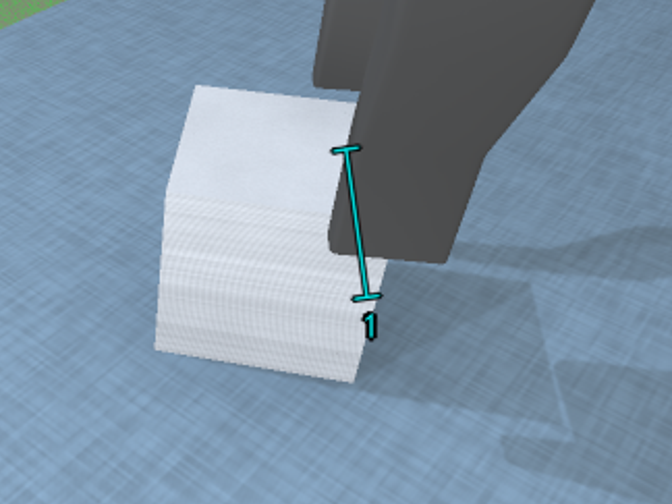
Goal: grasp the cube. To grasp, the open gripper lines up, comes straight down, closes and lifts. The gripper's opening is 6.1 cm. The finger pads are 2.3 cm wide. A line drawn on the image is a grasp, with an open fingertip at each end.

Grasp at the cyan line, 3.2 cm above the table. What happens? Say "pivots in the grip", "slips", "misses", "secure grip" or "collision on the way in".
secure grip
